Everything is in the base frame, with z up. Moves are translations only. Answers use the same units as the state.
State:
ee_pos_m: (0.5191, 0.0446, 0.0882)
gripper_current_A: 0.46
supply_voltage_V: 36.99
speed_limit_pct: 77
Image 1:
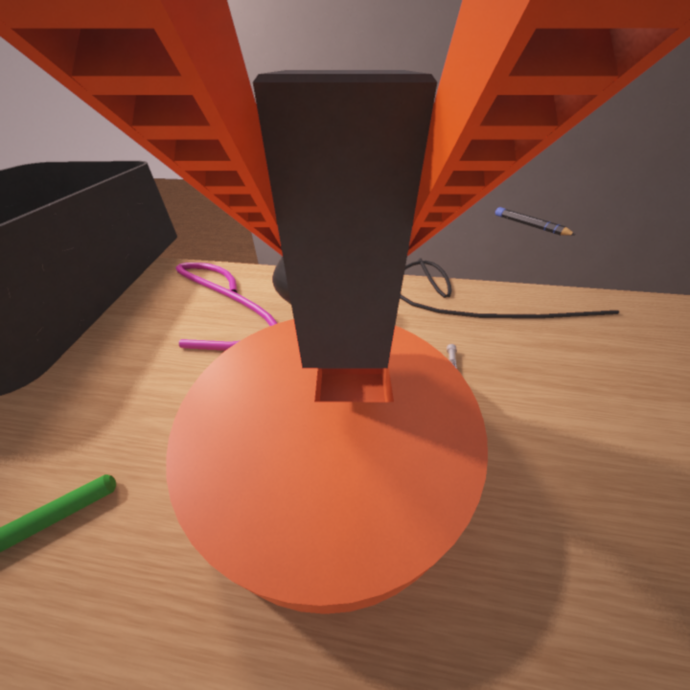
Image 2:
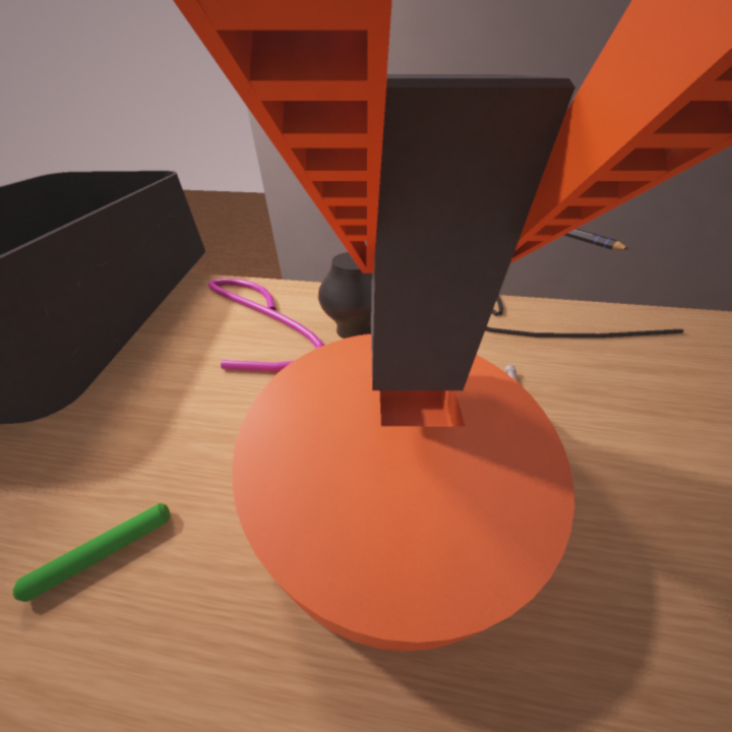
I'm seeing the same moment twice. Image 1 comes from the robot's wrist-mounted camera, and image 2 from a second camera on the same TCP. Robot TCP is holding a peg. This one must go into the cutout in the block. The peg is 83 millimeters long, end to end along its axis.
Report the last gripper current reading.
0.46 A
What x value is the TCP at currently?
0.5191
